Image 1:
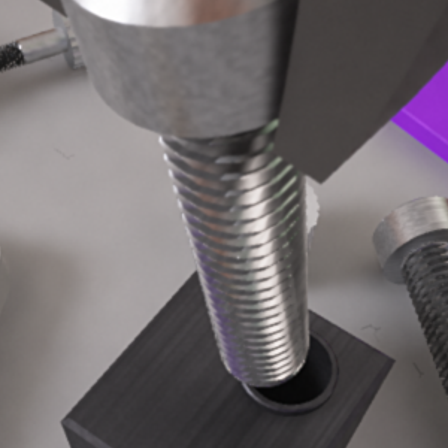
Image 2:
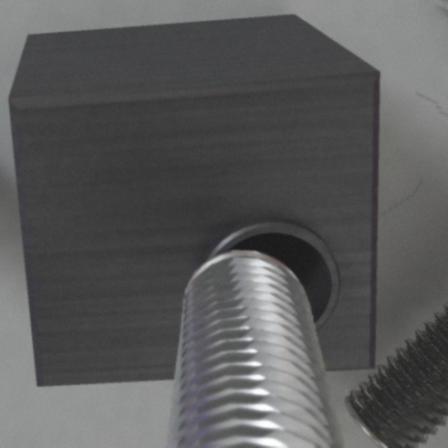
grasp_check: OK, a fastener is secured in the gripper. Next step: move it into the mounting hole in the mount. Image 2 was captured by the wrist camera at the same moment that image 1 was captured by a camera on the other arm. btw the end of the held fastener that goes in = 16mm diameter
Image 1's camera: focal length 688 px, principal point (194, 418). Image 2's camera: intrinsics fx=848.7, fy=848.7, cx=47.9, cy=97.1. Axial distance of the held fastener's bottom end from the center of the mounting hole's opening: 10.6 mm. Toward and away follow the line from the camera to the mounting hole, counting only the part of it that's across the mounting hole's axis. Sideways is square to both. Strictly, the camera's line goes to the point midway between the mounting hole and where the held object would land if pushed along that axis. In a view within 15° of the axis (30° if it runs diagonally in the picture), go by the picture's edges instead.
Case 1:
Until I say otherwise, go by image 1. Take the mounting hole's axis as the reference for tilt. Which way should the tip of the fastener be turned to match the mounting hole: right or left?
Left
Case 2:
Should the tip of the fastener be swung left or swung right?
It should be swung left.
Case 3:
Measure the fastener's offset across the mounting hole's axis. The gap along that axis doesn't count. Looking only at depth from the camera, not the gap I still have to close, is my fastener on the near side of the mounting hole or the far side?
It's on the near side.
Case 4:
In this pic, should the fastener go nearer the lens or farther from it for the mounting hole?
Farther
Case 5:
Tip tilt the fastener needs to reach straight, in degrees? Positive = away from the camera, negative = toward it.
-6.4°
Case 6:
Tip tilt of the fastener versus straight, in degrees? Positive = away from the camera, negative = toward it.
+6.4°
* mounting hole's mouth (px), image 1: (288, 365)
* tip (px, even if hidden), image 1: (264, 348)
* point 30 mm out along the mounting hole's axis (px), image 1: (315, 272)
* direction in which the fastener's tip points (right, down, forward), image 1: [0.16, 0.35, 0.92]
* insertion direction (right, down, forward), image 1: [-0.01, 0.42, 0.91]
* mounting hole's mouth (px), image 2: (270, 288)
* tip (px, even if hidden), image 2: (245, 306)
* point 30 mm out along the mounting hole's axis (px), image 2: (331, 422)
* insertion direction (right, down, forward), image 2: [0.03, -0.26, 0.97]
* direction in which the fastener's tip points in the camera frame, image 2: [0.20, -0.17, 0.97]
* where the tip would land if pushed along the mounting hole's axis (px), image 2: (230, 268)
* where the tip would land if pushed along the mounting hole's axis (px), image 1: (258, 376)
